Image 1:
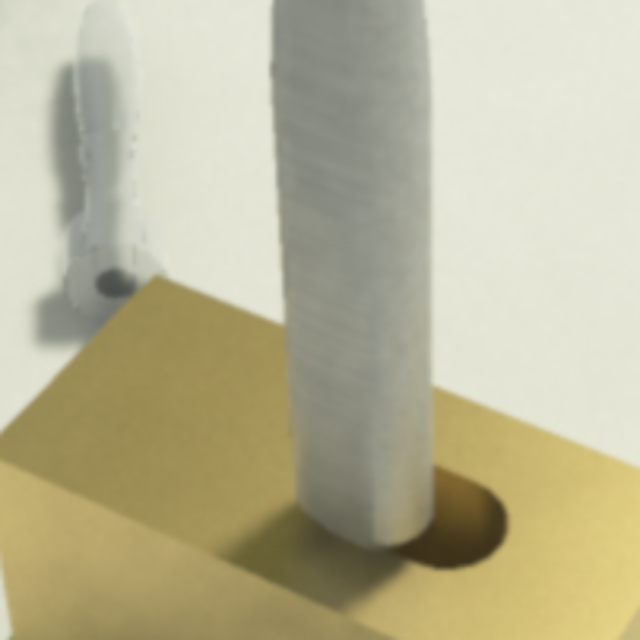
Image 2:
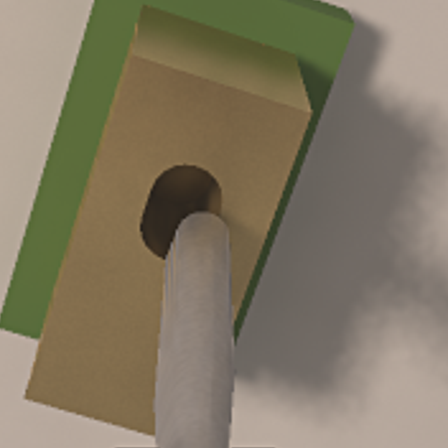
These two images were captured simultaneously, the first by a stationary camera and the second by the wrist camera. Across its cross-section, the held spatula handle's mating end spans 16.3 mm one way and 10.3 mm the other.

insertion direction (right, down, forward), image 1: [0.01, 0.75, 0.66]
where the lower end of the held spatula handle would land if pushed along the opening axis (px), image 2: (197, 242)

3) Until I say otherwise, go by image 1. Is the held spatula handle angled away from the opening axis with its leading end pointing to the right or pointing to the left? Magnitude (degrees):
right, 1 deg
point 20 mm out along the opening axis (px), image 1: (424, 384)
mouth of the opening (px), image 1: (422, 511)
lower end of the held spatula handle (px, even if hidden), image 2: (197, 243)
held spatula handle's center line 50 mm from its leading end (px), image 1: (353, 175)
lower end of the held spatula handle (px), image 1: (363, 523)

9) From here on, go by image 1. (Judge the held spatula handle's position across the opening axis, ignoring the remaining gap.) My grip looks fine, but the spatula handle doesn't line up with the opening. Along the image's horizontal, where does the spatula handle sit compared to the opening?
To the left of it.
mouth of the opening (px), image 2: (181, 213)
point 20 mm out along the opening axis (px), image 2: (179, 250)
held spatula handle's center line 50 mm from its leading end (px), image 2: (195, 355)
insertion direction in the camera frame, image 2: [0.00, -0.38, 0.92]
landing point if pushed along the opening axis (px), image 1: (363, 524)
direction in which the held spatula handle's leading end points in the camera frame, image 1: [0.02, 0.75, 0.66]
